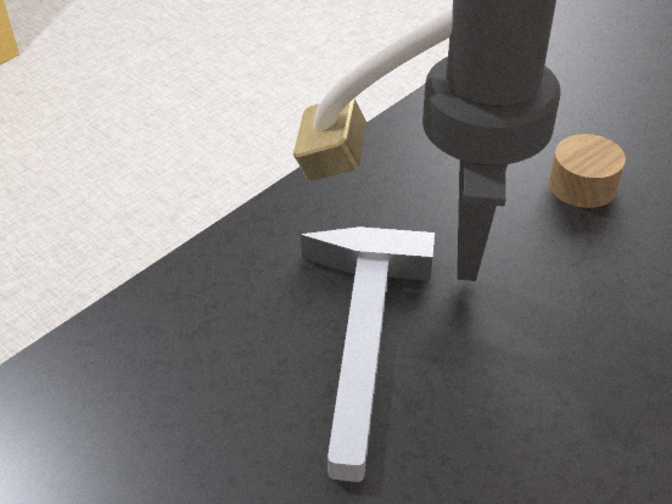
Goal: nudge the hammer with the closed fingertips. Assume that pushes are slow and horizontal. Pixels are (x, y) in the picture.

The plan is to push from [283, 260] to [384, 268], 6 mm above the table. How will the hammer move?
It slides along with almost no turn.
